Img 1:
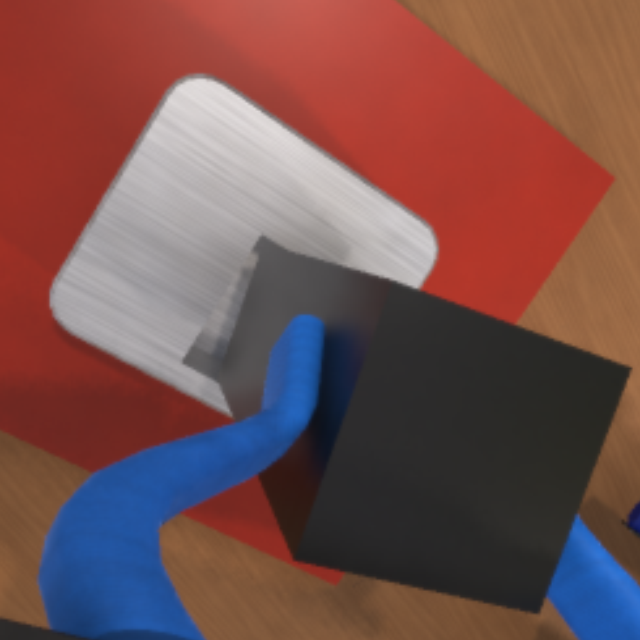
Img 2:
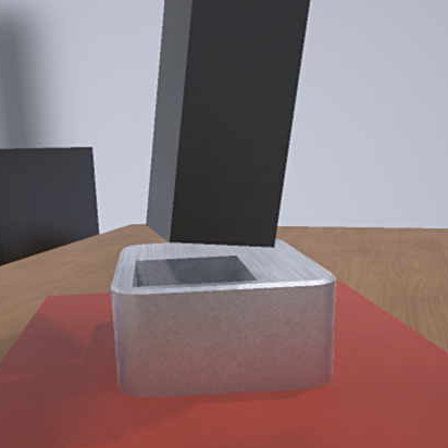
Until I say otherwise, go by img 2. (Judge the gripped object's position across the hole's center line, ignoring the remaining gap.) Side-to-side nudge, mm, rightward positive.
-6.8 mm
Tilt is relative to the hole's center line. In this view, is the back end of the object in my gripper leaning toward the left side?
No
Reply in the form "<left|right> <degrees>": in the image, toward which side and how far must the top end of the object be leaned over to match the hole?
left 8
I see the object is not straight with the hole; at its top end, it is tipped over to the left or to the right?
It is tipped to the right.
